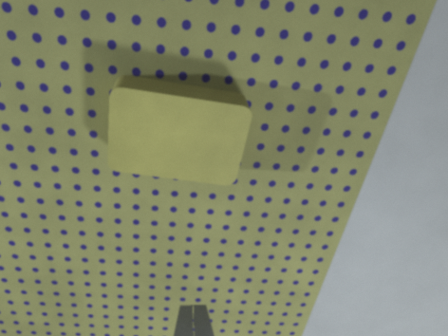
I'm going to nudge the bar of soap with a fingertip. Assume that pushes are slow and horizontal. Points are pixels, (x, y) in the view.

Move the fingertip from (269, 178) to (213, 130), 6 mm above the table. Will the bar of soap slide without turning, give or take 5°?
No
